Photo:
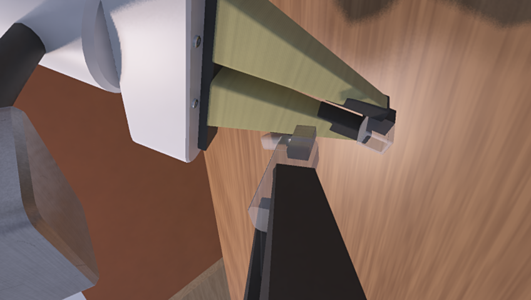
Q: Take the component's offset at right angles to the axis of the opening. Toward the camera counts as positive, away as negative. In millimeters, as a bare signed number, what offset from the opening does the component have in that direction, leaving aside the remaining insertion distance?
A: 5

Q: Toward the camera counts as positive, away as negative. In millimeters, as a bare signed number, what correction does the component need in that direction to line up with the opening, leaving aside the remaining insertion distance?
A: -5

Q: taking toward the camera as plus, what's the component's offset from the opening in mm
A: +5 mm

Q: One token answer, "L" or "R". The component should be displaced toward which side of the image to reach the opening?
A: R

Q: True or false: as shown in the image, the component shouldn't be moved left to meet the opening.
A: True

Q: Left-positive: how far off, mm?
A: 29 mm

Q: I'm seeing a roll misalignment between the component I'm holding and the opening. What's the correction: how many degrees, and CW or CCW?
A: 23° CW

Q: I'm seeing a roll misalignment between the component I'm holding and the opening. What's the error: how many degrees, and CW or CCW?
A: 23° CCW

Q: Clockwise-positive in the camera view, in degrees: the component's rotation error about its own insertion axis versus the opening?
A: -23°

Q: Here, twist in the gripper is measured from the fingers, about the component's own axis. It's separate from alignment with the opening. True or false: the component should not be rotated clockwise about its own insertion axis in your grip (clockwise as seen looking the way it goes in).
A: False

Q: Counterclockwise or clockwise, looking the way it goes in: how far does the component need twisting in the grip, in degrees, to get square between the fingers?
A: clockwise, 23 degrees

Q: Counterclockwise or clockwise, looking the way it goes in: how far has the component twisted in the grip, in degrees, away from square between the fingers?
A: counterclockwise, 23 degrees
